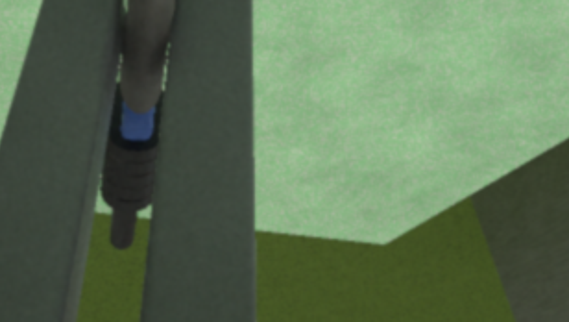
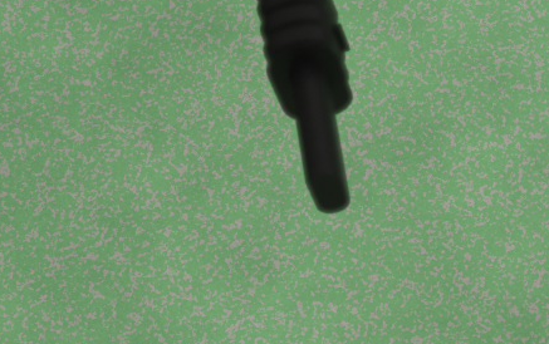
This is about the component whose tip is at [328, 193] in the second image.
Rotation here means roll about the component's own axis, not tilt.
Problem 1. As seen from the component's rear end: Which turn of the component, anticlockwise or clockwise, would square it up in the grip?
Clockwise
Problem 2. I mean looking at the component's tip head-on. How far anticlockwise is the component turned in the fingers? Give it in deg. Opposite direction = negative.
-3
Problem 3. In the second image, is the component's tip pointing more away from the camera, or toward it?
Toward
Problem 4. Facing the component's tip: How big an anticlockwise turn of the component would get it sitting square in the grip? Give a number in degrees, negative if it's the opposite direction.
+3
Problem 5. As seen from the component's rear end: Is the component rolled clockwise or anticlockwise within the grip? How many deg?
3° anticlockwise
